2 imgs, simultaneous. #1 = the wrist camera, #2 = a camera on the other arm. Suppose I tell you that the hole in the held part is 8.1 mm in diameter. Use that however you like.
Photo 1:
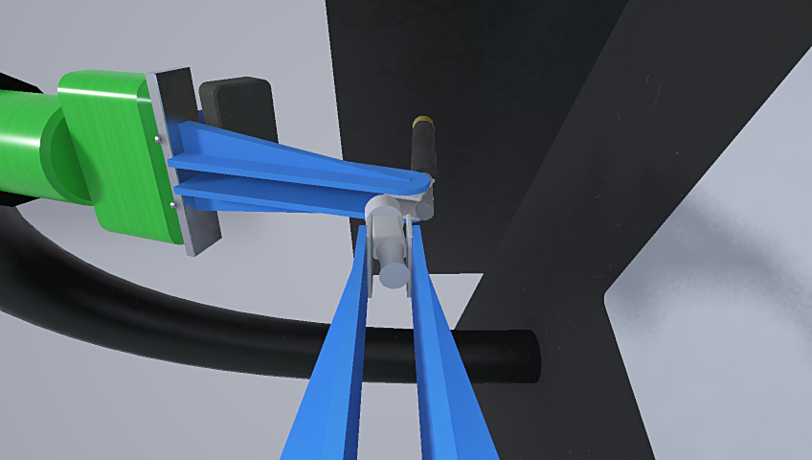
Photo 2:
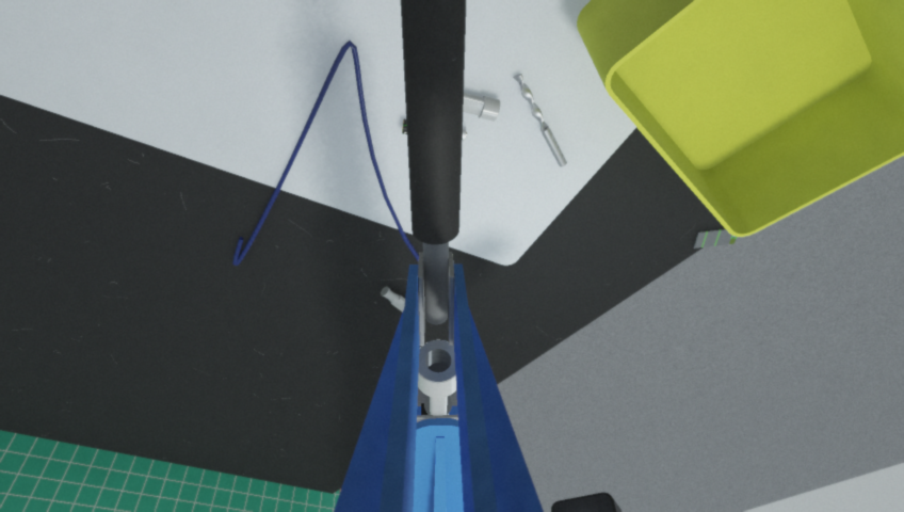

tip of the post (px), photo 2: [436, 315]
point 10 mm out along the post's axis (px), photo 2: [436, 335]
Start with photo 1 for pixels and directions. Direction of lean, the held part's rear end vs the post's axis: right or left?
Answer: right
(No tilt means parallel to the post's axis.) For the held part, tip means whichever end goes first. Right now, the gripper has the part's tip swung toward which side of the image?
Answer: Left
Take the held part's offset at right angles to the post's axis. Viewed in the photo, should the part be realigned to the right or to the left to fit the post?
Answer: Right
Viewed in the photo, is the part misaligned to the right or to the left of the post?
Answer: Left
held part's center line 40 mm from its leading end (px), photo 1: [392, 262]
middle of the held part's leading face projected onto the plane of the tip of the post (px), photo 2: [438, 358]
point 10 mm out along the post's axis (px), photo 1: [424, 222]
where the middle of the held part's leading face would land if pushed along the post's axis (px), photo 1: [383, 209]
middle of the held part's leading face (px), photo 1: [382, 211]
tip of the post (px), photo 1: [424, 211]
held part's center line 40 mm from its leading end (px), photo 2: [438, 412]
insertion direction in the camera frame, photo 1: [0.04, -0.46, 0.89]
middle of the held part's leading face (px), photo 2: [438, 360]
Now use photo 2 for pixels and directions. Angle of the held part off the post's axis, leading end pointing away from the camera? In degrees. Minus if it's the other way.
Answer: -9
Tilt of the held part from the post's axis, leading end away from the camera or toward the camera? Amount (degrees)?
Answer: toward, 9 degrees
